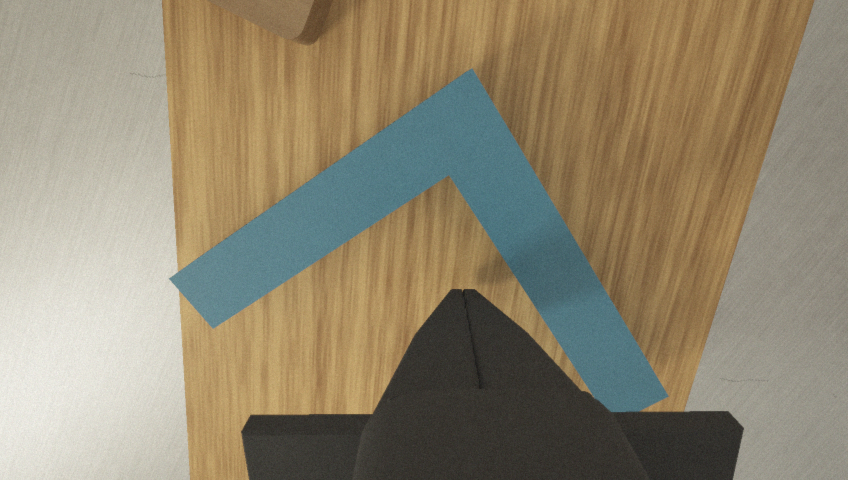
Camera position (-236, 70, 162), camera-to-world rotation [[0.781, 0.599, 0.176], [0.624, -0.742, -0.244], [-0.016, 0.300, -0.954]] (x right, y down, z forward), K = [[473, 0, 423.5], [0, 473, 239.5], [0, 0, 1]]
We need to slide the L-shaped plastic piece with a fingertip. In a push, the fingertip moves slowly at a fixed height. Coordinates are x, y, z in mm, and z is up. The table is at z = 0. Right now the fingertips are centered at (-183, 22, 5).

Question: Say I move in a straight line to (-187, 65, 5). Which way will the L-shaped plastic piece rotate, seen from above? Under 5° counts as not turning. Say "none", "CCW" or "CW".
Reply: CCW
